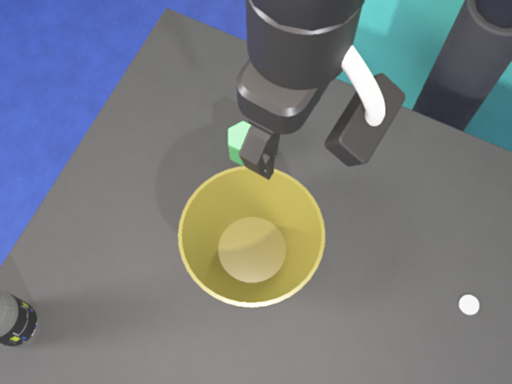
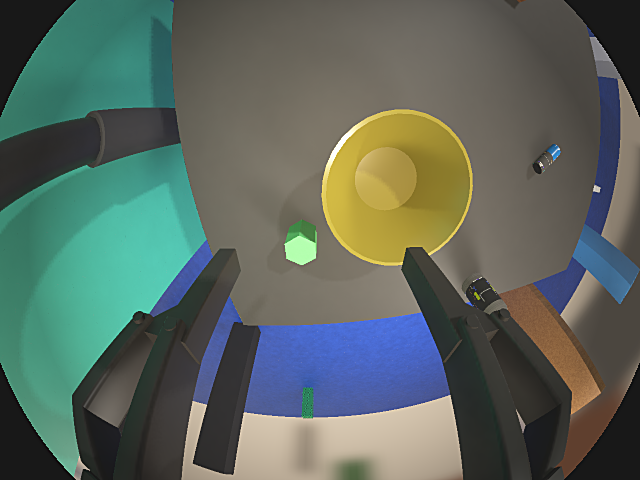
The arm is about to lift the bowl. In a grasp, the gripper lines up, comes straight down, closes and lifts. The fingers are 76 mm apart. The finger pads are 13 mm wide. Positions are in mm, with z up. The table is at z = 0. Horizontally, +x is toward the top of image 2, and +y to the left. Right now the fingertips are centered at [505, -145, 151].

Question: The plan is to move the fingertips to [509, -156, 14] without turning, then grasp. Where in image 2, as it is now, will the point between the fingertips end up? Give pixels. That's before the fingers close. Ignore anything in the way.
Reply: [331, 179]

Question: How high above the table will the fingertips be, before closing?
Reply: 14 mm

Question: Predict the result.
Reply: It swings in the fingers, since they grip too far from its center of mass.

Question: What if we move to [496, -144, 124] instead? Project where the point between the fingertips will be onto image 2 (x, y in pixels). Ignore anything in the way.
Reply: [319, 246]

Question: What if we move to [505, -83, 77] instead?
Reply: [241, 206]
